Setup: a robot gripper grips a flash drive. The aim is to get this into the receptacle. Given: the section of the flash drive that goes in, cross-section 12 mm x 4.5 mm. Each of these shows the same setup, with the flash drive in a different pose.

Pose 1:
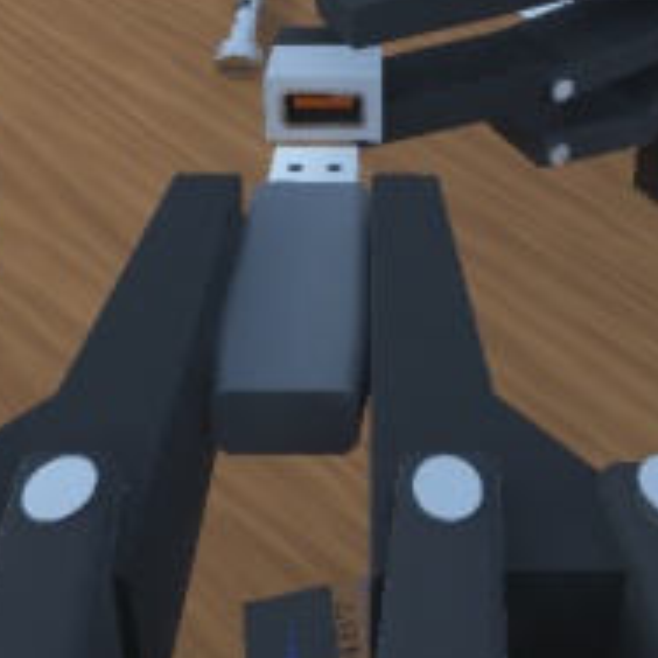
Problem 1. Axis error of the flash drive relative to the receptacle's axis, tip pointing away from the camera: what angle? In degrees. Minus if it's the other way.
0
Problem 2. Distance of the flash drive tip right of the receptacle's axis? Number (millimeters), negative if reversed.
0
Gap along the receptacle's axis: 15 mm

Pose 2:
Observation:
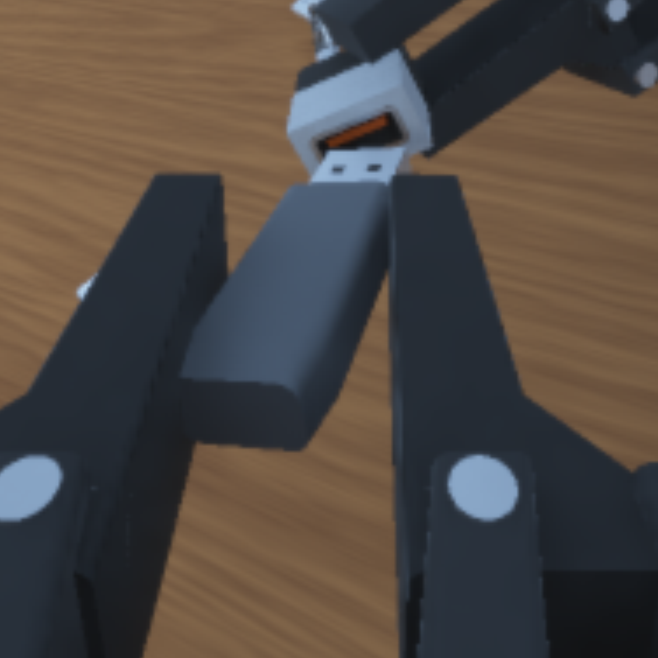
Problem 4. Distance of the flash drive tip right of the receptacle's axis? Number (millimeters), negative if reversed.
2
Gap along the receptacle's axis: 5 mm

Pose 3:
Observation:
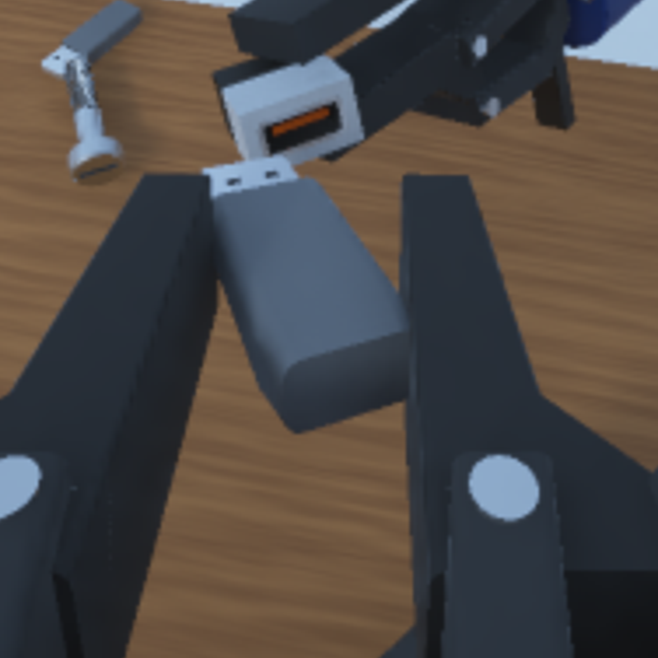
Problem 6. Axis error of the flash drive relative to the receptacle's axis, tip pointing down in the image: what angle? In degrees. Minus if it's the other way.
0
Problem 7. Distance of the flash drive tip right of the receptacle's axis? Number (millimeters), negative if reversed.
-12
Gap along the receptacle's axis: 10 mm
